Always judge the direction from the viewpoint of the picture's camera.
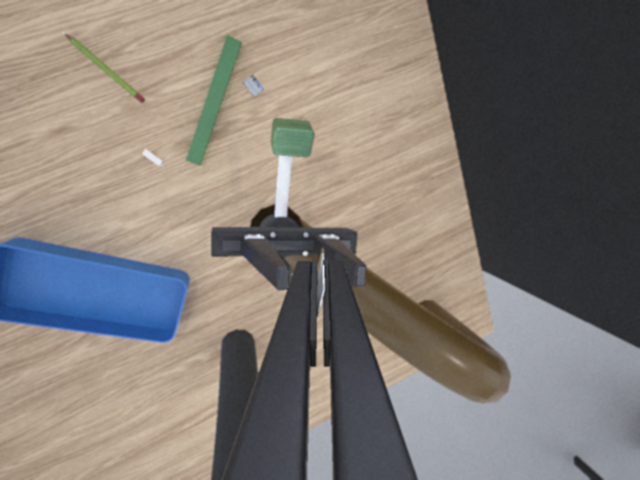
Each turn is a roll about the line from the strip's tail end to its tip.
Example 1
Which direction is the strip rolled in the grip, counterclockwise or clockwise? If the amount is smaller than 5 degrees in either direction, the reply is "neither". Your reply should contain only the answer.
Clockwise
